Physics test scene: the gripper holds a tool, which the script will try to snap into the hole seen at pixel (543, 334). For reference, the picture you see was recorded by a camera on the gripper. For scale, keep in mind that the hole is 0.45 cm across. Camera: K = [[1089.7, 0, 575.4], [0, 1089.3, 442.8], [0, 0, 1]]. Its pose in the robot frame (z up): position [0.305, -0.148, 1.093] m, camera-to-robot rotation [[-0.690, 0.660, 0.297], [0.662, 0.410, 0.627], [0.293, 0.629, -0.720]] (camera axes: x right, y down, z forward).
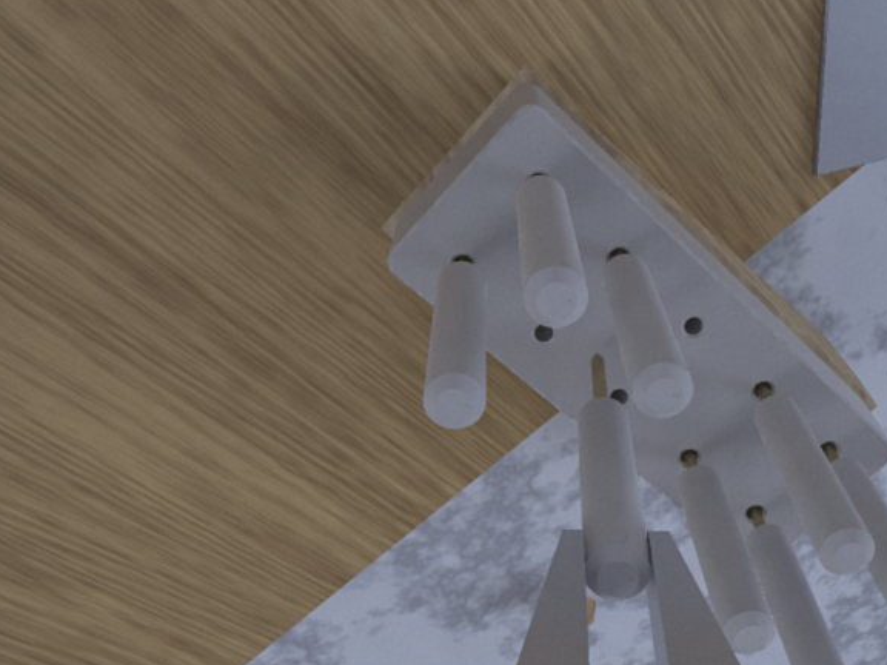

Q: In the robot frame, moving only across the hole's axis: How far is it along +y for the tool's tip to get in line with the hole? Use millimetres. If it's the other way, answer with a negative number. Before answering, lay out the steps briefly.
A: Move right ≈ -11.4 mm, along [-0.79, 0.58, 0.19]
Move to the far side ≈ -6.6 mm, along [0.61, 0.75, 0.25]
y: -11.4 × 0.58 + -6.6 × 0.75 = -11.6 mm
Answer: -11.6
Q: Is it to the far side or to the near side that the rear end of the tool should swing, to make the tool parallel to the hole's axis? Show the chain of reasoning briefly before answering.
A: If it were straight, the tool would be seen about 24° from end-on
It's seen about 21° from end-on
Its rear end leans 24 - 21 = 3° to the near side, so its tip points to the far side
Answer: Far side
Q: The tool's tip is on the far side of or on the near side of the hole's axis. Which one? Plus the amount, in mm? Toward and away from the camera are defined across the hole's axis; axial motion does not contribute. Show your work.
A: Tip at x=596, y=353, hole at x=543, y=334
Gap along the axis ≈ 1.3 mm
Pushed straight in, it lands at x=596, y=351
Its miss has a component of 26.0 px to the far side
Scale that way ≈ 3.94 px/mm
Offset = 26.0 / 3.94 = 6.6 mm
Answer: Far side, 6.6 mm
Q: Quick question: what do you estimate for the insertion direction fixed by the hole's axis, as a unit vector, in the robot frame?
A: [0.00, 0.31, -0.95]
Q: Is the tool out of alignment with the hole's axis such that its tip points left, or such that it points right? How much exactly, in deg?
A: Right, 3°
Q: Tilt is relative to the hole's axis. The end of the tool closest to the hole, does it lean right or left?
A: It leans right.
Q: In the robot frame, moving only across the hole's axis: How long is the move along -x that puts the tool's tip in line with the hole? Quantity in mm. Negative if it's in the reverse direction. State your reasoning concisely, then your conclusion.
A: Move right ≈ -11.4 mm, along [-0.79, 0.58, 0.19]
Move to the far side ≈ -6.6 mm, along [0.61, 0.75, 0.25]
x: -11.4 × -0.79 + -6.6 × 0.61 = 5.0 mm
Answer: -5.0
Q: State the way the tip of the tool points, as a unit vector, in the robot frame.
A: [-0.01, 0.38, -0.93]
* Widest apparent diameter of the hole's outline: 19 px
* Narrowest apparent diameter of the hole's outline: 18 px
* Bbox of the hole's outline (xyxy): [534, 325, 553, 343]
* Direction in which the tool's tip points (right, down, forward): [-0.02, -0.43, 0.90]
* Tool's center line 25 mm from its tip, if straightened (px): x=606, y=400
